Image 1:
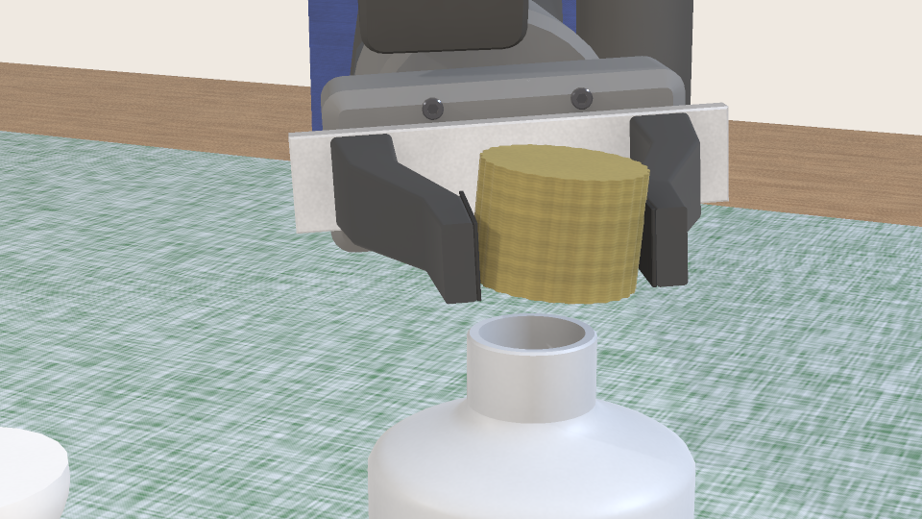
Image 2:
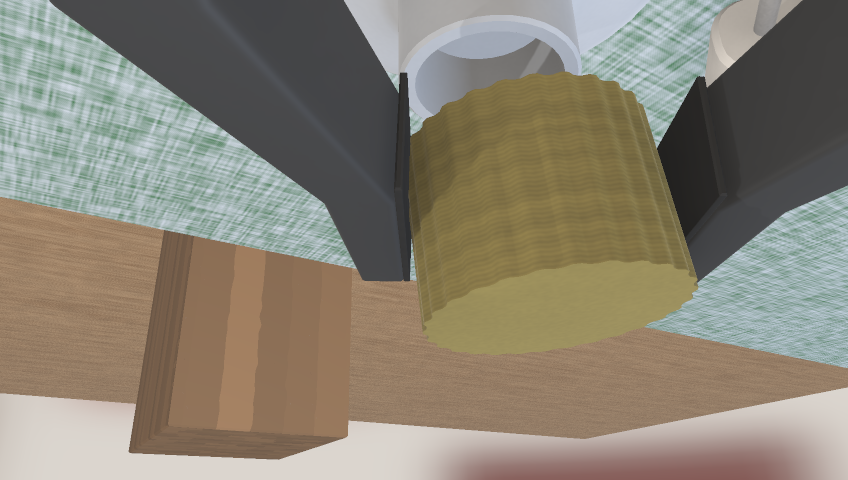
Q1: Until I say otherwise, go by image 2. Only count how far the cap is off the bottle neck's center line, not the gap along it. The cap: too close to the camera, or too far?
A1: Too far
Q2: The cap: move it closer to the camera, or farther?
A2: Closer
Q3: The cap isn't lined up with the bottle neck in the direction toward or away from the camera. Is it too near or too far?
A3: Too far
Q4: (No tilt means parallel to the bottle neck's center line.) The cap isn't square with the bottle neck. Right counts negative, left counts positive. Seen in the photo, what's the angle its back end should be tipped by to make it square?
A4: 5°
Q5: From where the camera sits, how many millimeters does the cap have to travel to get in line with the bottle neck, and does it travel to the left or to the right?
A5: 3.6 mm, to the left
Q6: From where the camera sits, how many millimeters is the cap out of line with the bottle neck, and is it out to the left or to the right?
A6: 3.6 mm, to the right
